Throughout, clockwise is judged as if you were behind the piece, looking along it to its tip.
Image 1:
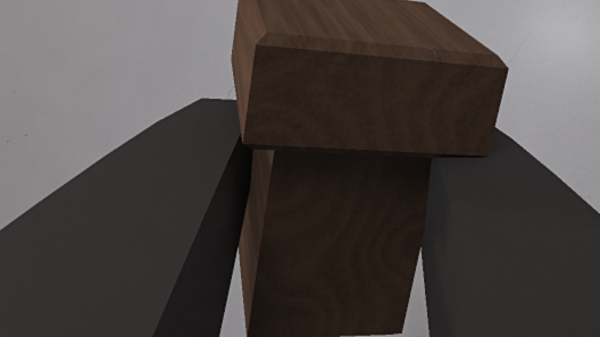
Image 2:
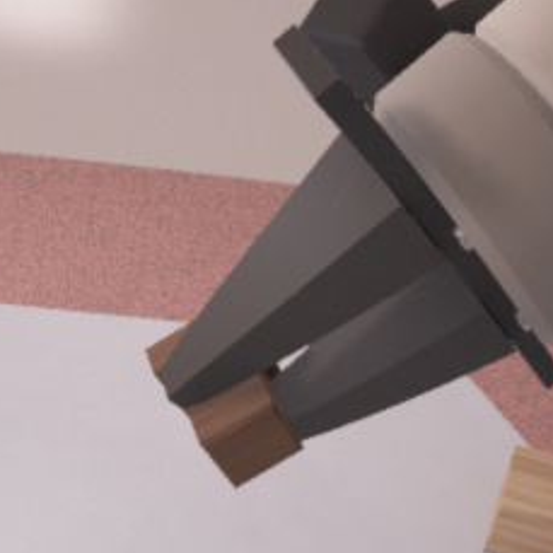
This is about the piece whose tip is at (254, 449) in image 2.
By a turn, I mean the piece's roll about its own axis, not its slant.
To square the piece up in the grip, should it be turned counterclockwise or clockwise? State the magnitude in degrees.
Clockwise, 13°
